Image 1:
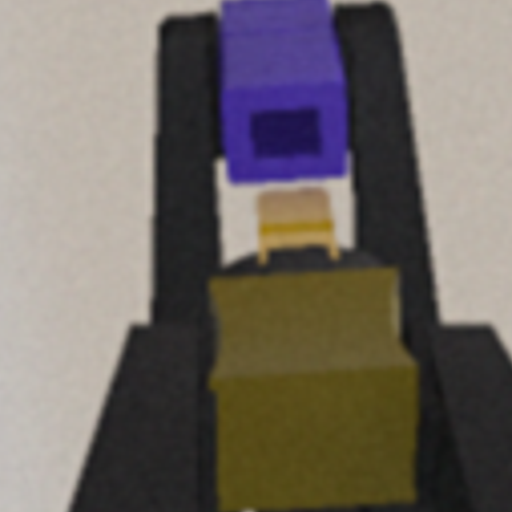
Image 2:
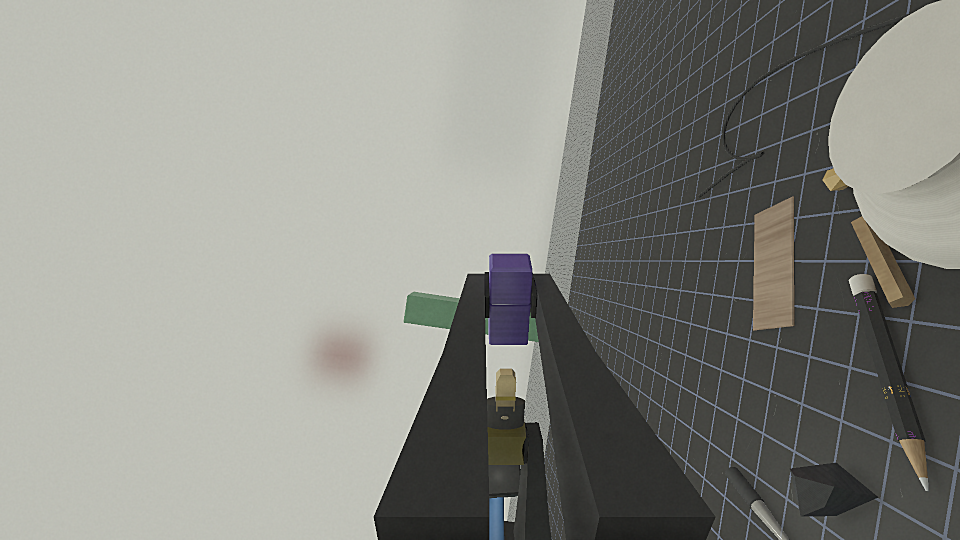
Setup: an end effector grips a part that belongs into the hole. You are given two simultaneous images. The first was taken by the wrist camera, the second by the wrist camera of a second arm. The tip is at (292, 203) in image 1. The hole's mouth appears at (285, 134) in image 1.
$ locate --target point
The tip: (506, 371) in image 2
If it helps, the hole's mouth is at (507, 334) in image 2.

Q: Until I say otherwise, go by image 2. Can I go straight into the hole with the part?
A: Yes. It's lined up and straight, so guide it straight in.
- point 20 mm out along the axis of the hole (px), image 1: (292, 204)
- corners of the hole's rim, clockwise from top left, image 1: (248, 112), (319, 107), (321, 155), (252, 160)
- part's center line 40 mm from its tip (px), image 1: (310, 384)
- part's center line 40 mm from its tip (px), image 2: (503, 437)
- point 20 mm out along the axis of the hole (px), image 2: (506, 372)
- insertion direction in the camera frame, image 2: [0.00, -0.87, -0.49]
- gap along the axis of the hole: 19.5 mm
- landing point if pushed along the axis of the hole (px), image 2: (507, 334)
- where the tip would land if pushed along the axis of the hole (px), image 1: (285, 134)
